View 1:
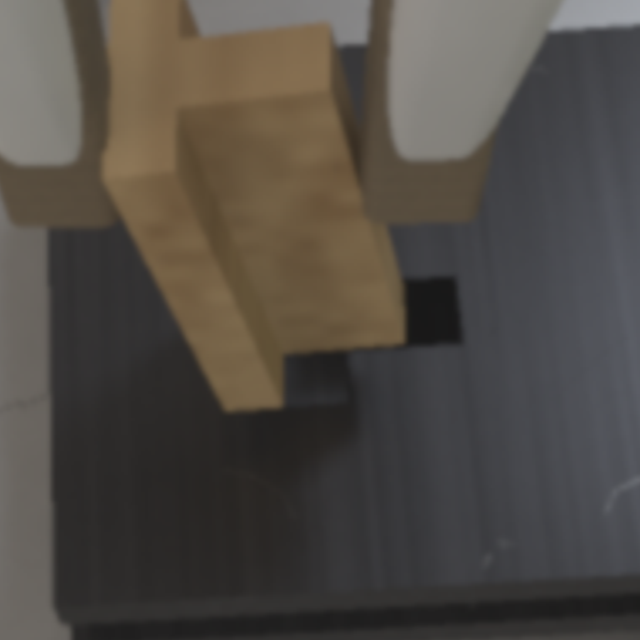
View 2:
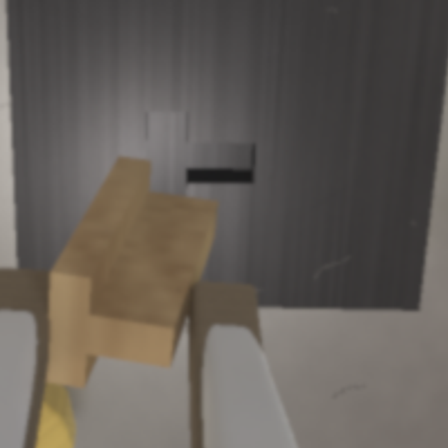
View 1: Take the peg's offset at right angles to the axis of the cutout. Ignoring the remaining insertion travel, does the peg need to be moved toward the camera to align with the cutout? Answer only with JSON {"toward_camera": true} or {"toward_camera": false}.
{"toward_camera": false}
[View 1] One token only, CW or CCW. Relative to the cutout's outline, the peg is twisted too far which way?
CW
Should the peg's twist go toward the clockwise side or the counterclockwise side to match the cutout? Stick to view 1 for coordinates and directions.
counterclockwise
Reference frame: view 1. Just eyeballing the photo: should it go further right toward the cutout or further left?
It should go further right.
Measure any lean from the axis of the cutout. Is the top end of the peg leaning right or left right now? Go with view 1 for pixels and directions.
Left
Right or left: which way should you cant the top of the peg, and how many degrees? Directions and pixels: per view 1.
Right, 10 degrees
